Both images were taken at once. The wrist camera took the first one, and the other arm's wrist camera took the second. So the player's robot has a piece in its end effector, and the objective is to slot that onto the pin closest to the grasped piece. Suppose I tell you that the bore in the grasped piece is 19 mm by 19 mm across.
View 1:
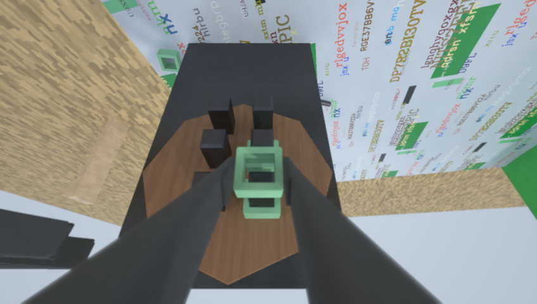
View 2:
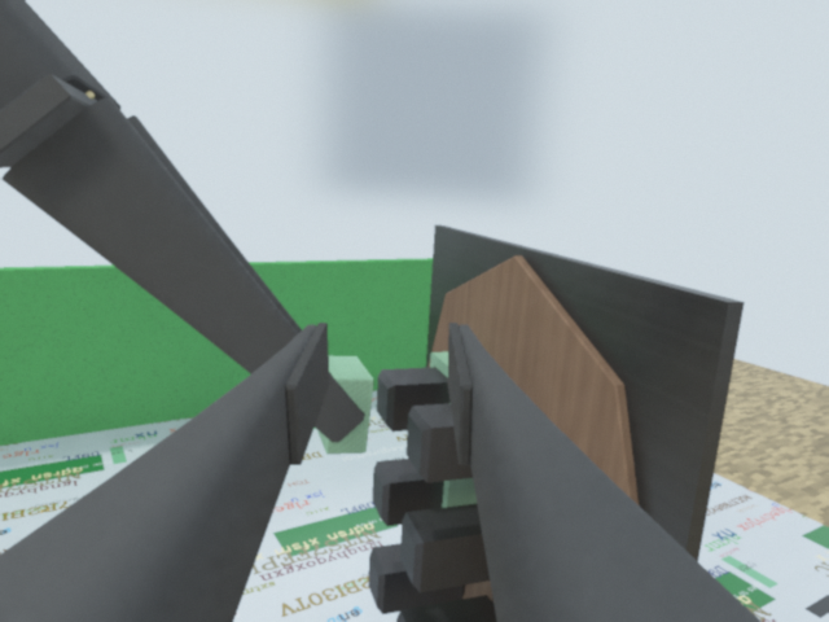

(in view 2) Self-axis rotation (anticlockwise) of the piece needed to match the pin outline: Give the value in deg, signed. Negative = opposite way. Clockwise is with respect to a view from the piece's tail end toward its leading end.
0
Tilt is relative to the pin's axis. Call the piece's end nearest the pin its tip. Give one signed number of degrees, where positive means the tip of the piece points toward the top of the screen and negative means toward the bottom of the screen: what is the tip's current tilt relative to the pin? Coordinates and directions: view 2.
-3
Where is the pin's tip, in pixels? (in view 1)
[261, 182]
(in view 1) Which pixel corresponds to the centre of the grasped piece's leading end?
[259, 176]
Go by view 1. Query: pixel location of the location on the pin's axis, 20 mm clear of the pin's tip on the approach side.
[260, 168]
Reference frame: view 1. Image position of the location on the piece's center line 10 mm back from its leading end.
[259, 170]
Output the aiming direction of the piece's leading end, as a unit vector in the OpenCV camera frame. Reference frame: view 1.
[-0.01, 0.49, 0.87]
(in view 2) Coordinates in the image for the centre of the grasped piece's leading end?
[361, 402]
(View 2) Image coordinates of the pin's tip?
[381, 400]
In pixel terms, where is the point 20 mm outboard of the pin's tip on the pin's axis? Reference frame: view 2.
[328, 403]
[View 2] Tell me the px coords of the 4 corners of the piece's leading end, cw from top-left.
[356, 355], [374, 379], [366, 454], [349, 423]
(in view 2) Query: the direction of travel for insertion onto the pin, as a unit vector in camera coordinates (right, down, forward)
[0.95, -0.01, 0.32]
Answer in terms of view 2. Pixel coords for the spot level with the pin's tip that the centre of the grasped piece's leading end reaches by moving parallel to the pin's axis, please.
[382, 401]
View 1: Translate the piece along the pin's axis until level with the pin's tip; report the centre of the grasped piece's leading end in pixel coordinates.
[260, 181]
